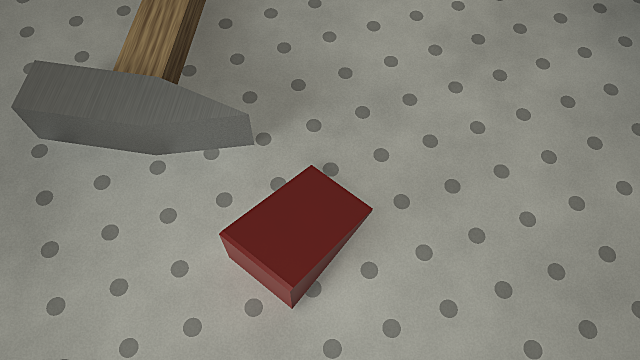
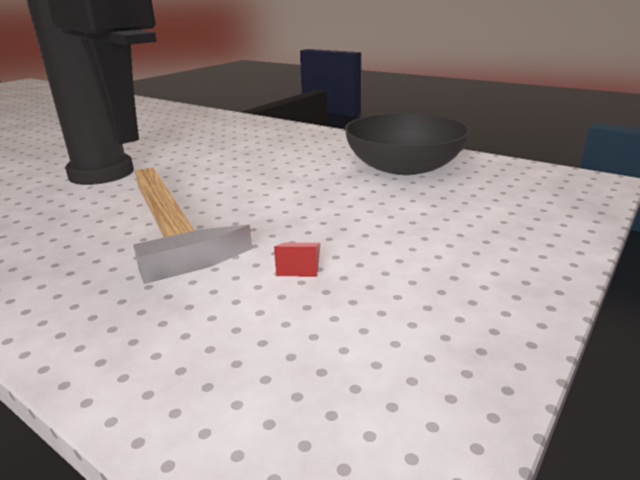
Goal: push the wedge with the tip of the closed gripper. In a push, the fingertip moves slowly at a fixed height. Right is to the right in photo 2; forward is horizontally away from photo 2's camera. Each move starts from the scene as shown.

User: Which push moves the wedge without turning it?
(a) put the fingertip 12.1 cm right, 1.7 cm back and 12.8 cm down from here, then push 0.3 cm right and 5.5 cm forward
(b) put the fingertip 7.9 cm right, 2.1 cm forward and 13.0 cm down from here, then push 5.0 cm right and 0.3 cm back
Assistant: (a)

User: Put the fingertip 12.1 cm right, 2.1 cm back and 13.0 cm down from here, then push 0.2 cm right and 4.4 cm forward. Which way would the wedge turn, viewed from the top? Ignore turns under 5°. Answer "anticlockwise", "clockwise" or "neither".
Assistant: neither

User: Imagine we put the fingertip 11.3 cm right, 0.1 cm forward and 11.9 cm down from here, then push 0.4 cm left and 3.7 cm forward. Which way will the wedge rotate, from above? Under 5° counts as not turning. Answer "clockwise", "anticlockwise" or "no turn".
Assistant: clockwise

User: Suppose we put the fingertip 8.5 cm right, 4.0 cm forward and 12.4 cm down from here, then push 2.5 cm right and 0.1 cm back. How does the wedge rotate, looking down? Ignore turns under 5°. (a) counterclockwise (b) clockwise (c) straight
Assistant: c
